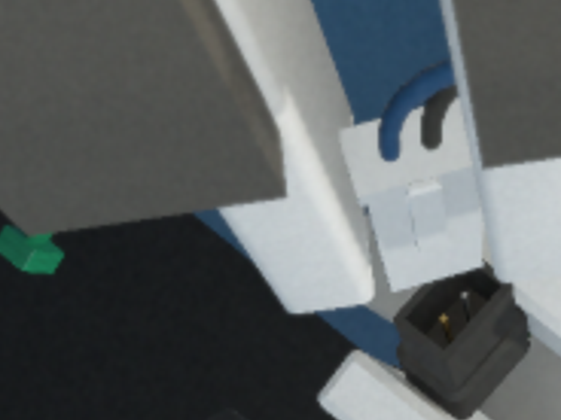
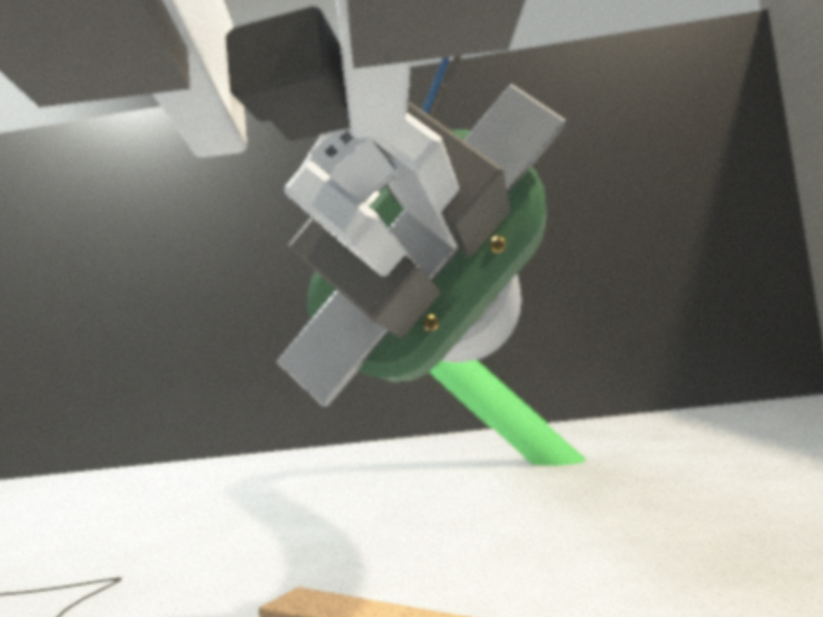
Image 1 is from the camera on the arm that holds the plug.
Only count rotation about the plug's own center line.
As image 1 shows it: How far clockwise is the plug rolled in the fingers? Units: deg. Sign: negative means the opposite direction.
-9.6

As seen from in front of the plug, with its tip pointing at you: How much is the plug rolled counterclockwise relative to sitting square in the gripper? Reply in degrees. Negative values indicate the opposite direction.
-9.6

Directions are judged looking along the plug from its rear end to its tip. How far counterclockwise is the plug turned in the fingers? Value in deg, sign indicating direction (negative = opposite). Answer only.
9.6

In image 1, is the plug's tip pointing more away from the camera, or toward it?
away

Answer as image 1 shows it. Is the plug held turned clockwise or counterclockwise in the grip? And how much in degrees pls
counterclockwise, 9.6°
